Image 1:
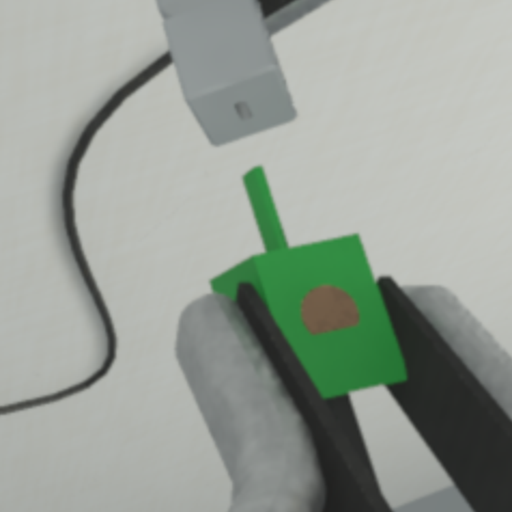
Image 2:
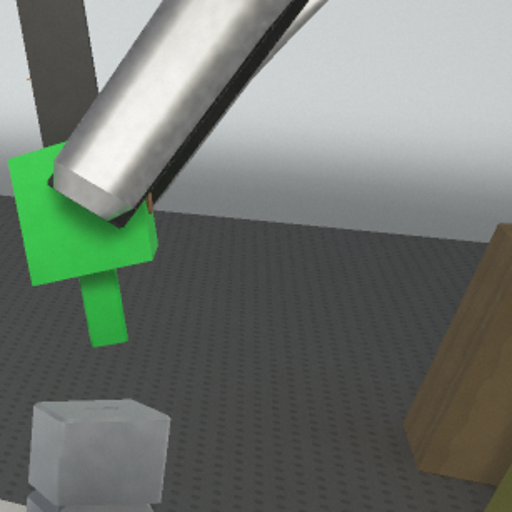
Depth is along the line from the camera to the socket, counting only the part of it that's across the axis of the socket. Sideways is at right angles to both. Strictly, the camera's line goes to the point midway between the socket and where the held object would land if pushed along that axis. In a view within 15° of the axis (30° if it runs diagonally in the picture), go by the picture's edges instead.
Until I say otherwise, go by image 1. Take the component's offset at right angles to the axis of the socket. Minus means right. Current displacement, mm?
1.0 mm

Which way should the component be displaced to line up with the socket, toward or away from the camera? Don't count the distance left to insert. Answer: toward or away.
away

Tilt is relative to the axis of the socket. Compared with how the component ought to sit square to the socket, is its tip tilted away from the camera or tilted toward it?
Toward it

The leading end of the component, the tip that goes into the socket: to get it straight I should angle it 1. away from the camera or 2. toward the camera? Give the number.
1

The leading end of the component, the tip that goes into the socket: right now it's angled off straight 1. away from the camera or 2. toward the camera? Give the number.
2
